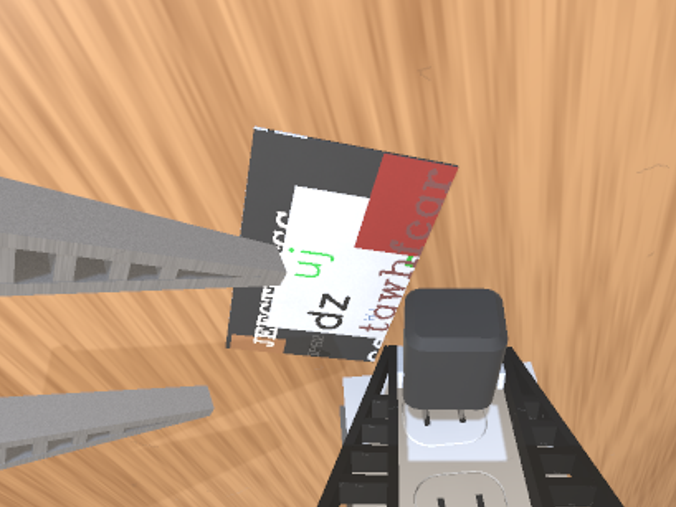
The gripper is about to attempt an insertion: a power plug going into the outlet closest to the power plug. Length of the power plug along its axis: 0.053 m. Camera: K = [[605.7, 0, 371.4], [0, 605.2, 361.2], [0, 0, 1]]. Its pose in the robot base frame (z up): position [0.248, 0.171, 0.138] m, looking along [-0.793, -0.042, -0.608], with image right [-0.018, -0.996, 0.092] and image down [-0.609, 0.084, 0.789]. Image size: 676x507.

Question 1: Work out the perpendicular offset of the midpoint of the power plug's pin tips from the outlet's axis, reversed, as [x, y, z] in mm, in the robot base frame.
[0.0, -1.1, -1.0]
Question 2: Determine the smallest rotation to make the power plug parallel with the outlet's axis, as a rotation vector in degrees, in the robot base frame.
[0, 0, 0]
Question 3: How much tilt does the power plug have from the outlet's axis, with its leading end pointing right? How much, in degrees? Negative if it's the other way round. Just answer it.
0
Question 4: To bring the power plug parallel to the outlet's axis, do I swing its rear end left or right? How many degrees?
0°
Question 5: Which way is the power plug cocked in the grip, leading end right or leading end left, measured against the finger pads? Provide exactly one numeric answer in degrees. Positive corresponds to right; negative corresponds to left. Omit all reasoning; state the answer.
0
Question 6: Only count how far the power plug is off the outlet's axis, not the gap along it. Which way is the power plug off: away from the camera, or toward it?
toward
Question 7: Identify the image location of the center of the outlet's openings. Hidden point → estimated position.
(443, 415)
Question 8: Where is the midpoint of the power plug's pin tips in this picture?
(442, 411)
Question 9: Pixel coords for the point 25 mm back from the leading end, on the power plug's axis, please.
(447, 369)
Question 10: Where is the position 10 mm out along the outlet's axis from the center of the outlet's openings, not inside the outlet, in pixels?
(446, 400)
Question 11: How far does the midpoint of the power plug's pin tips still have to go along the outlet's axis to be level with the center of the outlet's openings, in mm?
4 mm
